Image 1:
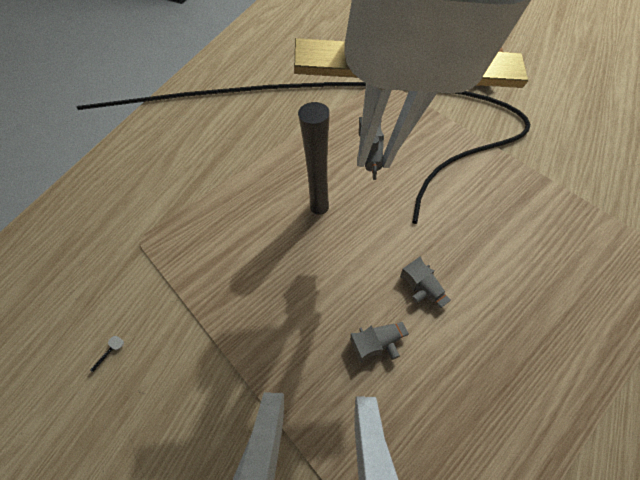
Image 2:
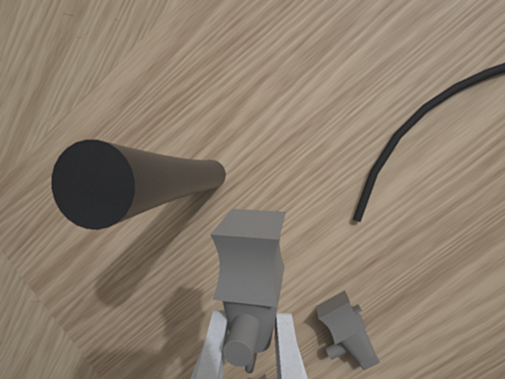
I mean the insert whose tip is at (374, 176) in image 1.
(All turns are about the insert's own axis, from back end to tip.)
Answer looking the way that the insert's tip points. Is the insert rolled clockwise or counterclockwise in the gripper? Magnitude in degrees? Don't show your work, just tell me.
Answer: 9 deg clockwise
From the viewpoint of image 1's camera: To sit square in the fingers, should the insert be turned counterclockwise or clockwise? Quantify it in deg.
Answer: 9 deg clockwise
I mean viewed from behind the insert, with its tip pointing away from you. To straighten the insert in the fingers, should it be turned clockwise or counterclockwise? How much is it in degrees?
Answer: 9 deg counterclockwise
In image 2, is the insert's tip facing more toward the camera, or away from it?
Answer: away
